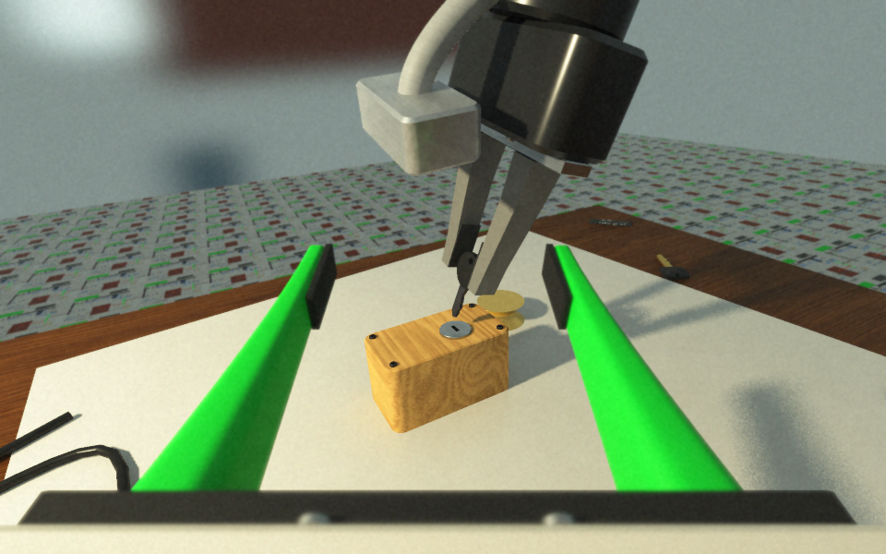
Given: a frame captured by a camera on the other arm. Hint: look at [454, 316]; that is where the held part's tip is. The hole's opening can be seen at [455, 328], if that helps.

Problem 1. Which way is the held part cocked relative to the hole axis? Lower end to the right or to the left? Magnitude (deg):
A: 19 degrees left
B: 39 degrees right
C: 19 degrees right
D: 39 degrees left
A
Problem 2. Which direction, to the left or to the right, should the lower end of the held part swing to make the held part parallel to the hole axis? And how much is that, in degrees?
19 degrees right
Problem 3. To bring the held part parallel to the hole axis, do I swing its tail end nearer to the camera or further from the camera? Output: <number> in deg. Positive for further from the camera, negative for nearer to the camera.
2
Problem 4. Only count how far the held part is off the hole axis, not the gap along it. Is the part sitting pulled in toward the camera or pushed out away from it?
Pushed out away from the camera, 2.9 mm.
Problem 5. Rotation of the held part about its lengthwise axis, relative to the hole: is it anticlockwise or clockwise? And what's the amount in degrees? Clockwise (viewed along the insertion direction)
Can't tell exactly from this view: probably between 9 degrees clockwise and 31 degrees anticlockwise. I'd look again from closer, or from another side.
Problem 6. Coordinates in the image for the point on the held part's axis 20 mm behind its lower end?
[464, 287]
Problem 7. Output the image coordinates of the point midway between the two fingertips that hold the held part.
[466, 276]
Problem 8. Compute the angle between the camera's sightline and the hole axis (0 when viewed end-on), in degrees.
59
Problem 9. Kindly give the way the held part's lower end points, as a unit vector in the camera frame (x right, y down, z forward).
[-0.26, 0.86, 0.43]
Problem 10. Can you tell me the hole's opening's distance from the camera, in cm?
27.6 cm
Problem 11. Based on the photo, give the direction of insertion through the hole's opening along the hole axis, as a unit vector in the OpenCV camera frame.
[0.06, 0.91, 0.41]
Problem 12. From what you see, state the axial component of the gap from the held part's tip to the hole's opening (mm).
6.8
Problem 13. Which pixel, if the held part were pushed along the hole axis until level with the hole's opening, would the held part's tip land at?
[455, 326]
